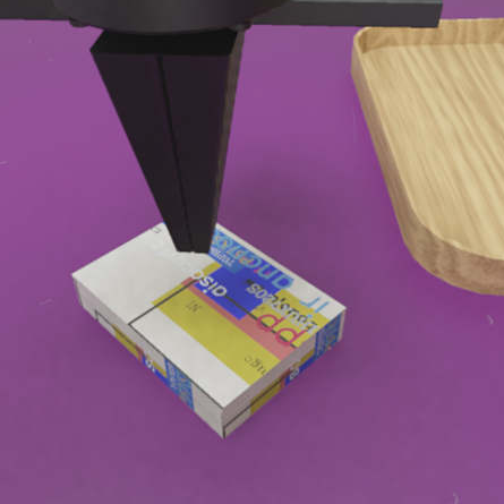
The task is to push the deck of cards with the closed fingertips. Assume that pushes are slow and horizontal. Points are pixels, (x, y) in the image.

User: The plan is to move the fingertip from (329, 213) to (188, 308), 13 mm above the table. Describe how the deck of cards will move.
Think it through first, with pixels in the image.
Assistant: In the image, it goes mostly left.
The center of mass is at (204, 306). Projected to the push's height, it's at (204, 298).
The push's line passes through the center of mass.
Pushing left, through the center of mass, slides it with almost no turn.
Answer: It slides along with almost no turn.
